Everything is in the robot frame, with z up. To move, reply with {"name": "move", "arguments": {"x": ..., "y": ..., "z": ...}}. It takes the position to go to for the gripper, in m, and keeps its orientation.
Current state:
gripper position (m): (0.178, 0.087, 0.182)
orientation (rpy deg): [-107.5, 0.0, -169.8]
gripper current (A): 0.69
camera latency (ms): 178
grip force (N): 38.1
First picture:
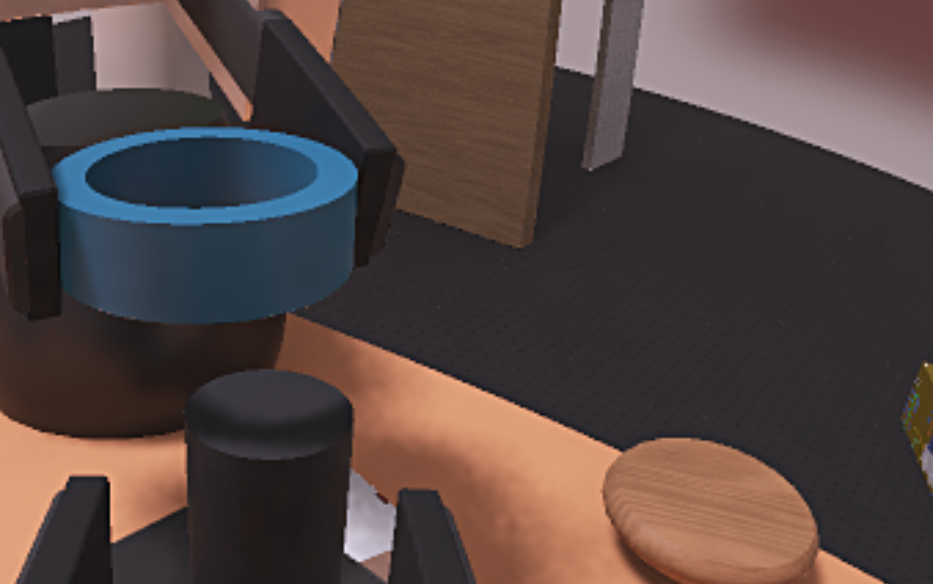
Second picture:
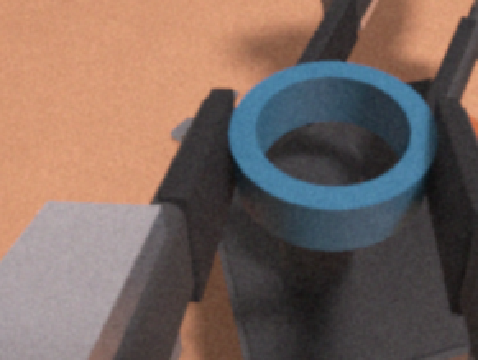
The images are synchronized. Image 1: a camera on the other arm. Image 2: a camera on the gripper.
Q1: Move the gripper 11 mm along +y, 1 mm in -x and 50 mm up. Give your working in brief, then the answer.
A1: Now at (0.178, 0.087, 0.182)
Move by (-0.001, 0.011, 0.050)
x: 0.178 - 0.001 = 0.177
y: 0.087 + 0.011 = 0.098
z: 0.182 + 0.050 = 0.232
Final answer: {"name": "move", "arguments": {"x": 0.177, "y": 0.098, "z": 0.232}}

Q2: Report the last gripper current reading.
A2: 0.69 A

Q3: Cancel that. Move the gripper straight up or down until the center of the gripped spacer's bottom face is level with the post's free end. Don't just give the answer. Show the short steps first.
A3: Now at (0.178, 0.087, 0.182)
Move by (0.000, 0.000, -0.018)
x: 0.178 + 0.000 = 0.178
y: 0.087 + 0.000 = 0.087
z: 0.182 - 0.018 = 0.164
Final answer: {"name": "move", "arguments": {"x": 0.178, "y": 0.087, "z": 0.164}}
